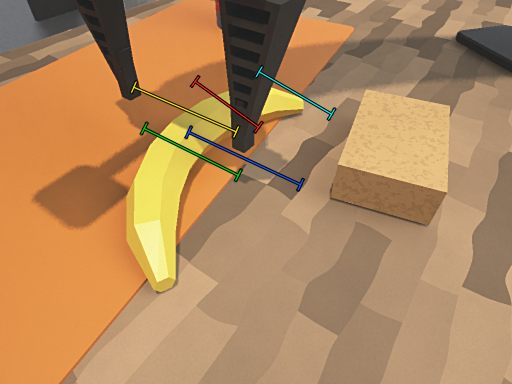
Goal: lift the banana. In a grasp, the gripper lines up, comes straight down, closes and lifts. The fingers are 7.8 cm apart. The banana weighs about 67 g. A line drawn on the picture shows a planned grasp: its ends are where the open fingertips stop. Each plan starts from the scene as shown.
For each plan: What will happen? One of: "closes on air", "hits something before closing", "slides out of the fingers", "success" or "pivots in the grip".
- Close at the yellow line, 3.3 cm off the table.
closes on air
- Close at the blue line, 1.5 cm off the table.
hits something before closing
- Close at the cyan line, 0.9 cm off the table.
slides out of the fingers
